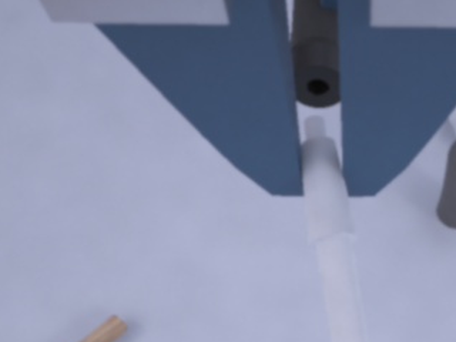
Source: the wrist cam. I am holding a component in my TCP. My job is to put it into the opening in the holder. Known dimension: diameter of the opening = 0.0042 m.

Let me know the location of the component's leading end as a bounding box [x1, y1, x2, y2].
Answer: [303, 115, 324, 126]
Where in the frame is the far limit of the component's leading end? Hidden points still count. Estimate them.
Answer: [313, 126]
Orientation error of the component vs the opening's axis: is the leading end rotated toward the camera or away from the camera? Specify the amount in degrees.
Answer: toward, 10.3°
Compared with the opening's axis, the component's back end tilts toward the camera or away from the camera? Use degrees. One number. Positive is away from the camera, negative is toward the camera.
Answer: 10.3
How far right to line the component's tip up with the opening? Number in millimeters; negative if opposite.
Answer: 0.5
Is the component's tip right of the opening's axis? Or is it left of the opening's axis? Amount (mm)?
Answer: left, 0.5 mm
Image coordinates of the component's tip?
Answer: [313, 120]
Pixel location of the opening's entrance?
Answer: [317, 87]
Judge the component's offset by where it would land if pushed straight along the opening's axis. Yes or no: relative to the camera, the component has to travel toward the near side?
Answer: No
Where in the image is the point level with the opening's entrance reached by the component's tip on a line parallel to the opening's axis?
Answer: [315, 74]
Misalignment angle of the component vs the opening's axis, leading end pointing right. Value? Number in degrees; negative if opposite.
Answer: -10.5
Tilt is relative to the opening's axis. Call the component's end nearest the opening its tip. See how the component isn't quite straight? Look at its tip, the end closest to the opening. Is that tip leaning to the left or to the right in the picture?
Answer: Left
